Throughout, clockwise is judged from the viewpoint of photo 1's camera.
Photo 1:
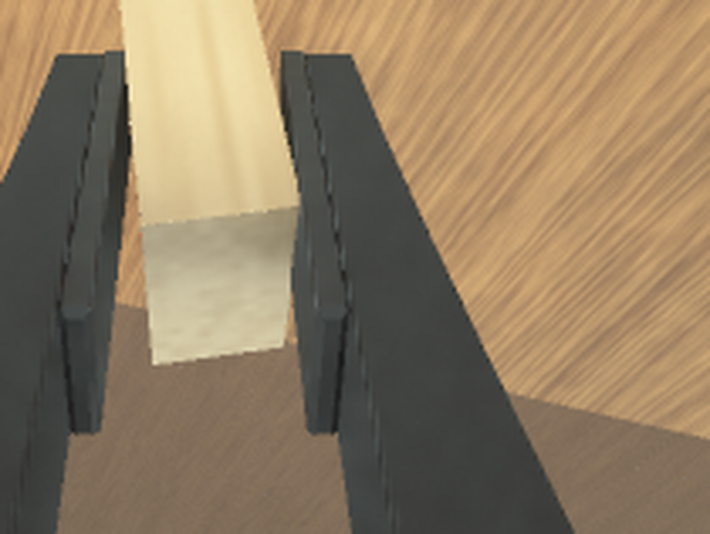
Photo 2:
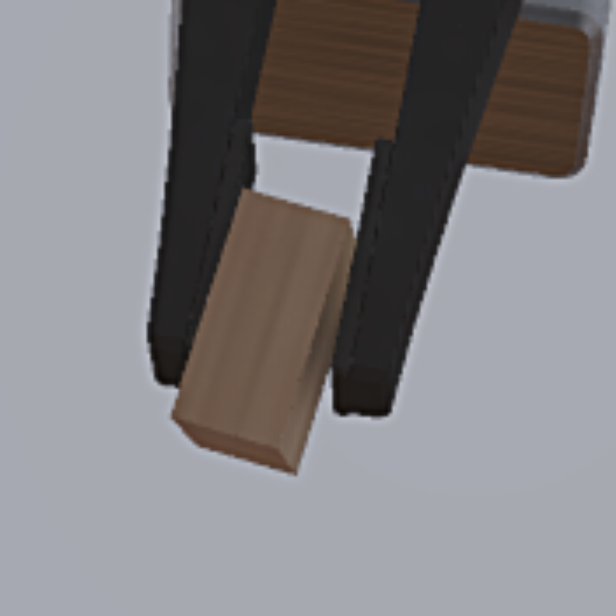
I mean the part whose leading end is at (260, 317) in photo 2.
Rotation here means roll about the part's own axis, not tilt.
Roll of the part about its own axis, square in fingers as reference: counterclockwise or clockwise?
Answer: Counterclockwise
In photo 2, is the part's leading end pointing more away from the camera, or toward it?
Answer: Toward
